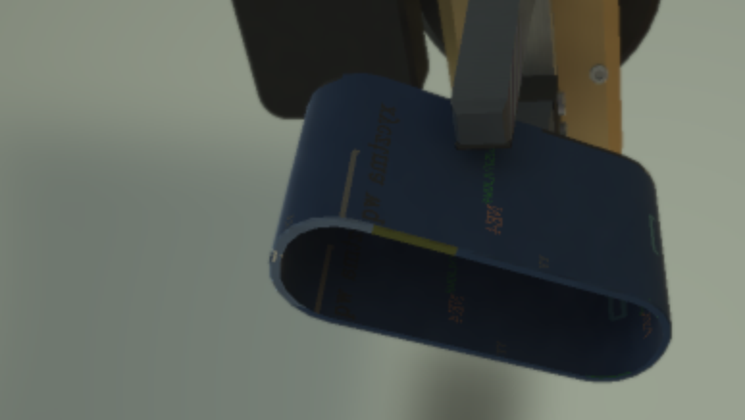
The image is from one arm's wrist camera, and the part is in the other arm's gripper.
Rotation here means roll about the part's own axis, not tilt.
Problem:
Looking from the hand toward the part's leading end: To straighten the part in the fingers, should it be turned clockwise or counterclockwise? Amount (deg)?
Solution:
Clockwise, 24.6°
